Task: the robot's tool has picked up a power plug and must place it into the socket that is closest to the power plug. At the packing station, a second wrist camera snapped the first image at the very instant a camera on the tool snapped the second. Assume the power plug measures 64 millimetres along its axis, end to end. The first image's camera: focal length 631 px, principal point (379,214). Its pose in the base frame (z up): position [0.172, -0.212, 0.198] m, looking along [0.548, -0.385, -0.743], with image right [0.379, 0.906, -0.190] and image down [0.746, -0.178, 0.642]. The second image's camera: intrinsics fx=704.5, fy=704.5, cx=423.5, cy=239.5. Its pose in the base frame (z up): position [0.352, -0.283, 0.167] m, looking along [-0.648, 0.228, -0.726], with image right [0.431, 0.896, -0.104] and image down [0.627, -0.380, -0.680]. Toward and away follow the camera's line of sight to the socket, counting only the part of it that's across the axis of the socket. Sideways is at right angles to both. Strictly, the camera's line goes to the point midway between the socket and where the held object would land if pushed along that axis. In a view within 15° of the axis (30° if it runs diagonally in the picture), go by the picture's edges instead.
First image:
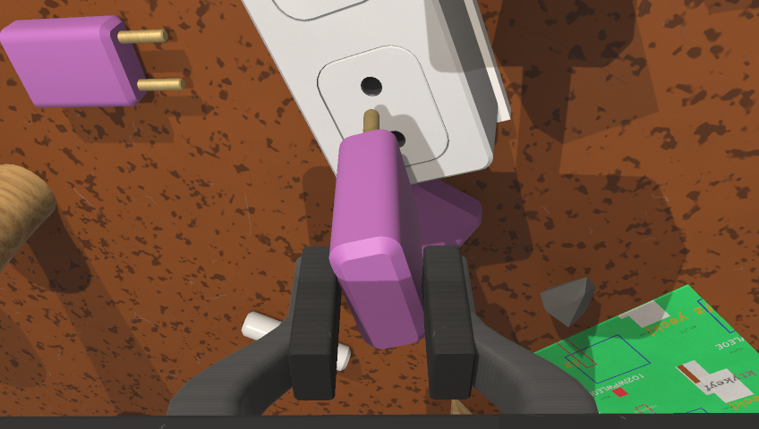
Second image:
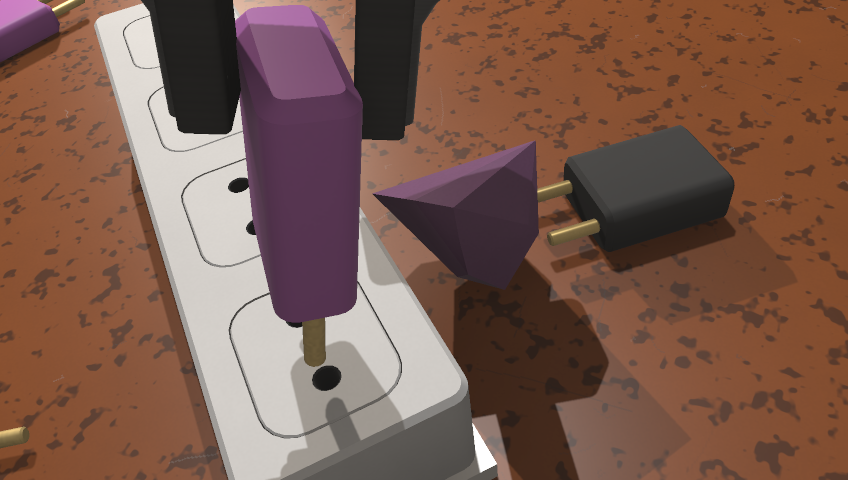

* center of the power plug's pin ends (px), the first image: (380,143)
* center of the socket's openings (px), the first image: (383,113)
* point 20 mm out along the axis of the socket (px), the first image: (370,151)
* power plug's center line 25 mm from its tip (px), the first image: (380,194)
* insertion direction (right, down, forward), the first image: [0.19, -0.64, 0.74]
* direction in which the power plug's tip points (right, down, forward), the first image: [0.00, -0.62, 0.79]
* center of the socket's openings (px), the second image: (312,346)
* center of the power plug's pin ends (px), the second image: (305,323)
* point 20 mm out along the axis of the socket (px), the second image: (290,290)
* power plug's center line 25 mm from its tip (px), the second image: (301,237)
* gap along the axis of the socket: 12 mm
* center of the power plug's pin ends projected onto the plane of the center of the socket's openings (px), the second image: (317,355)
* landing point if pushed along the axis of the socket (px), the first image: (387,121)
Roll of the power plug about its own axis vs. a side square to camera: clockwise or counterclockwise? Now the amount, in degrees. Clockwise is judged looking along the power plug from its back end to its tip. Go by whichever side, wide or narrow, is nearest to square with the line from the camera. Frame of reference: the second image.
10 degrees counterclockwise
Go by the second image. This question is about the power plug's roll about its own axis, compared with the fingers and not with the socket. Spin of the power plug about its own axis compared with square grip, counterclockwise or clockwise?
counterclockwise
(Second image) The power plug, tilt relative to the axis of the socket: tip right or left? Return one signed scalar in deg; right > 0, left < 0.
-11
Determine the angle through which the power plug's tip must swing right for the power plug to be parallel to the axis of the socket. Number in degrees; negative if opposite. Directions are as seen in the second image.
11
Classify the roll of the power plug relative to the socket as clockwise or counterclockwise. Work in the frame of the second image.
clockwise
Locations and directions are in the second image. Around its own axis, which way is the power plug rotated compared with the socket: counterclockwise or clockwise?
clockwise
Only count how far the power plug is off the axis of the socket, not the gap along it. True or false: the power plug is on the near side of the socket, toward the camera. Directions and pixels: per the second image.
True
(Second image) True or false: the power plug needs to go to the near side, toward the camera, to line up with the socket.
False
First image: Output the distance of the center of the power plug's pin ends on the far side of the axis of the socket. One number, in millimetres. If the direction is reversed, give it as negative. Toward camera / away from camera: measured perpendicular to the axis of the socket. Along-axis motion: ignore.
2
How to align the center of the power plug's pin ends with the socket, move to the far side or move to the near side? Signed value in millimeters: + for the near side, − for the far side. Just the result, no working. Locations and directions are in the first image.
2
